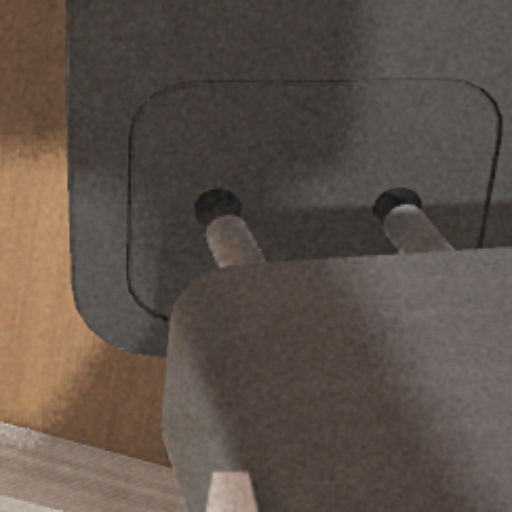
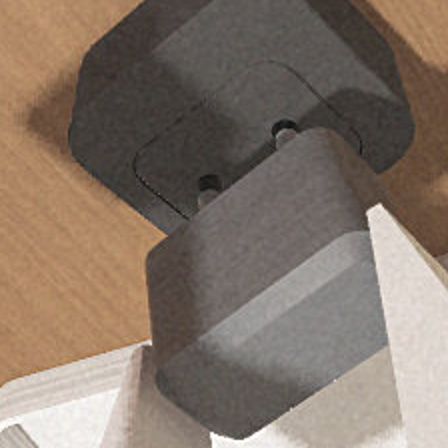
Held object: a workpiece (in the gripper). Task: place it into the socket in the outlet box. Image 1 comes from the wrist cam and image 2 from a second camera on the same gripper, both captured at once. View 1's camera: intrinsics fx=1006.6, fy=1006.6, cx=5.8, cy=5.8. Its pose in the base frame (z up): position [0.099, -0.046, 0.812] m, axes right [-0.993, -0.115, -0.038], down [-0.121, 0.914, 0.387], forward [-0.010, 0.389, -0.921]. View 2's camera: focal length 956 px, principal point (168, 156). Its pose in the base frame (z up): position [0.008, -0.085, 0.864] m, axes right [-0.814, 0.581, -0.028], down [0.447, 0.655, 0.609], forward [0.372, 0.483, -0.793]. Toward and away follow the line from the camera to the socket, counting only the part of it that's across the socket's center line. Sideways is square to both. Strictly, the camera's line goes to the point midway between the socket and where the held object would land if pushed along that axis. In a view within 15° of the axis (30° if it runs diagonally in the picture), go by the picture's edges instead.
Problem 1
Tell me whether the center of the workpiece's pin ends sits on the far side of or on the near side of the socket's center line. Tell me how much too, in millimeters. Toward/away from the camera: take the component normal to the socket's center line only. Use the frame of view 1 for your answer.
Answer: 0.0 mm
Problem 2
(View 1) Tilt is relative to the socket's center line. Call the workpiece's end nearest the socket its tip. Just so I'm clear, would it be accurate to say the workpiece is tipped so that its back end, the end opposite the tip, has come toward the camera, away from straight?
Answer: No
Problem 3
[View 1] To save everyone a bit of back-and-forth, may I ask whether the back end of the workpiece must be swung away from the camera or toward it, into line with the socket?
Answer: Toward
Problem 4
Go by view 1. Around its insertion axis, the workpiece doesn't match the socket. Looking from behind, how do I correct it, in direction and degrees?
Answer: Counter-clockwise by 2°
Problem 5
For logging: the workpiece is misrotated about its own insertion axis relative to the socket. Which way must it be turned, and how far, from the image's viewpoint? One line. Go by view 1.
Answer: counterclockwise 2 degrees
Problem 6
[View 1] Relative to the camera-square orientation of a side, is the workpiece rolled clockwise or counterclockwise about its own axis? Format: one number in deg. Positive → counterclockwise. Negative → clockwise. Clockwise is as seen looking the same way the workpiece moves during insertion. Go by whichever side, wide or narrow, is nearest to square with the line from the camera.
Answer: -34
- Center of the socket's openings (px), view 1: (306, 208)
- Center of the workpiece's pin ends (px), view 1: (313, 224)
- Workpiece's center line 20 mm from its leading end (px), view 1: (402, 360)
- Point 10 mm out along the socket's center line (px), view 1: (331, 266)
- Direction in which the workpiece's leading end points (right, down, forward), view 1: [-0.10, -0.39, 0.92]
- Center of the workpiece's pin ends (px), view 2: (246, 168)
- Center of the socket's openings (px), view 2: (246, 158)
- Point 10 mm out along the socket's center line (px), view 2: (248, 191)
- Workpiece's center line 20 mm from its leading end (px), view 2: (264, 231)
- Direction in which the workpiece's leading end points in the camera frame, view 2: [-0.08, -0.53, 0.84]
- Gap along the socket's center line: 3.0 mm
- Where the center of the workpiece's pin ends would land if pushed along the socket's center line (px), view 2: (246, 158)
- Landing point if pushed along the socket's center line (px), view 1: (306, 208)
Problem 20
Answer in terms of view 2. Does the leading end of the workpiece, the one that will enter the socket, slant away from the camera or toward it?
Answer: away
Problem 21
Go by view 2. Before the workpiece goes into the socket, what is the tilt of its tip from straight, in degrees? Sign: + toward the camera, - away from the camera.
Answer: -5°
